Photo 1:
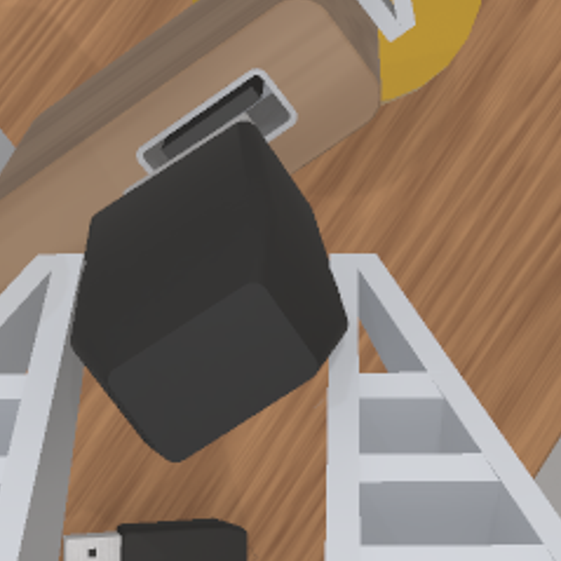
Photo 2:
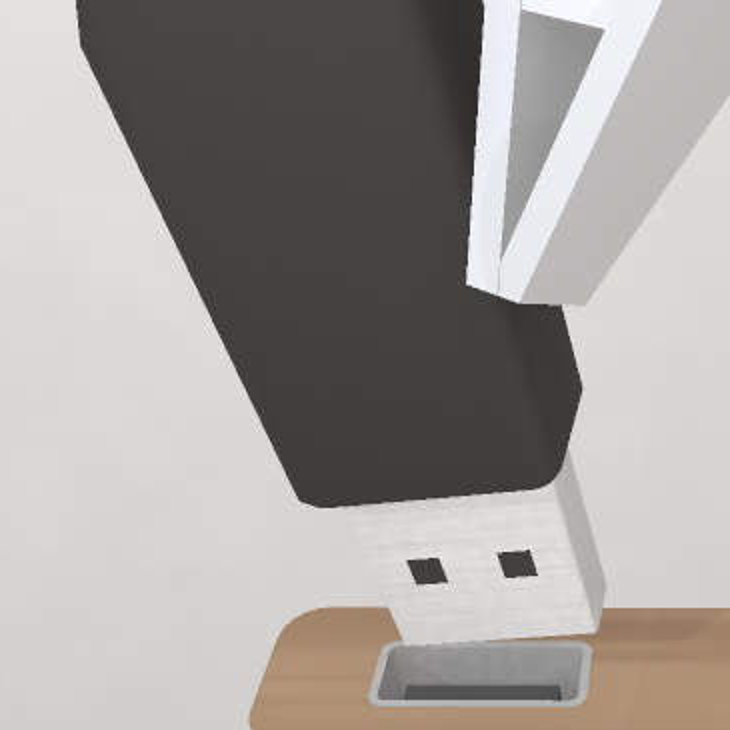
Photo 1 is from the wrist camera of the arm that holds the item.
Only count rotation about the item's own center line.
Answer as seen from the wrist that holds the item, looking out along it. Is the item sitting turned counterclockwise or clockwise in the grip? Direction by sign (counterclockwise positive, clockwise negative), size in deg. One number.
+32
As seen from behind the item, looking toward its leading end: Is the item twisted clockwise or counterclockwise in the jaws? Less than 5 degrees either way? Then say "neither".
counterclockwise
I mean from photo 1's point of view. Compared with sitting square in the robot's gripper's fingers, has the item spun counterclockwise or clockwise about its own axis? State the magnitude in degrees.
counterclockwise, 32 degrees
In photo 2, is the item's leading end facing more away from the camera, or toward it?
away
